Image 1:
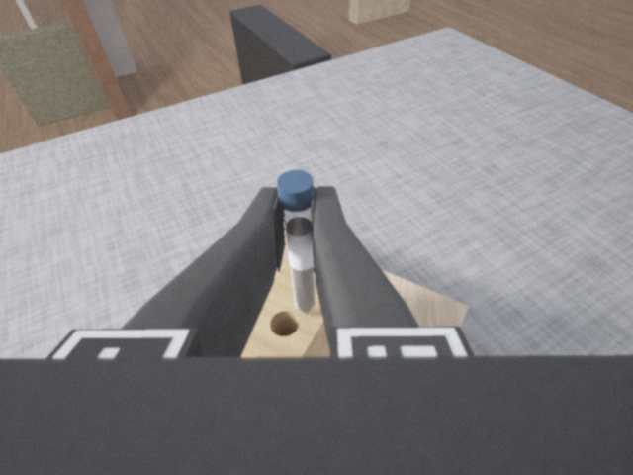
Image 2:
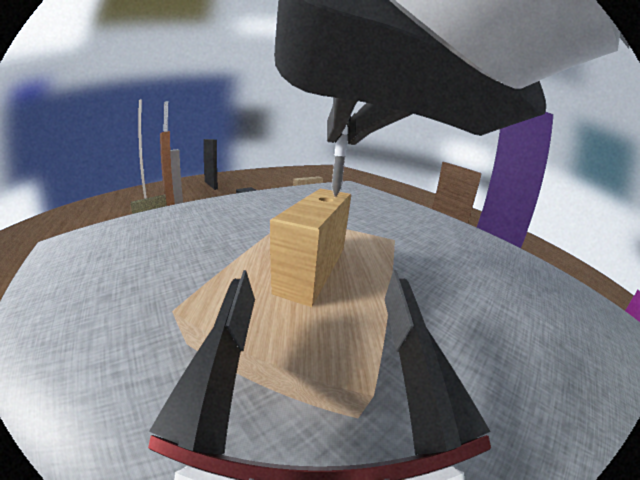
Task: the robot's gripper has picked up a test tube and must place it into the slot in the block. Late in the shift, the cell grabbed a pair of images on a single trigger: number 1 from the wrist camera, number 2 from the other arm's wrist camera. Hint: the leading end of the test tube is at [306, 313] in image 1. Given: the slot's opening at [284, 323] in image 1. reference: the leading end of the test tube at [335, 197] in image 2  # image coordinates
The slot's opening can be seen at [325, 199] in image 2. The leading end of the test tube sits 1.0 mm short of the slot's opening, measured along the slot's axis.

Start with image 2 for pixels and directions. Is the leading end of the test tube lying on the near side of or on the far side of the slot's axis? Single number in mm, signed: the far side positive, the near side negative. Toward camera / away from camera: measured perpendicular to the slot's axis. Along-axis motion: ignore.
+6.1

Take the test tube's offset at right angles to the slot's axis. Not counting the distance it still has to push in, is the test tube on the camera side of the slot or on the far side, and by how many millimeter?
On the far side, 6.1 mm.

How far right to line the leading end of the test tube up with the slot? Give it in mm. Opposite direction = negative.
-7.5

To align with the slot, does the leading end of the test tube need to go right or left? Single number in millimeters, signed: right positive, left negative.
-7.5
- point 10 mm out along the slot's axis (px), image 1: [282, 310]
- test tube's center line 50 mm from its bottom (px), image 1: [299, 228]
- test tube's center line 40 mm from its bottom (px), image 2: [340, 147]
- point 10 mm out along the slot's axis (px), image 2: [327, 187]
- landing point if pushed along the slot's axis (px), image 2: [335, 198]
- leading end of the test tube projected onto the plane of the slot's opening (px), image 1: [306, 314]
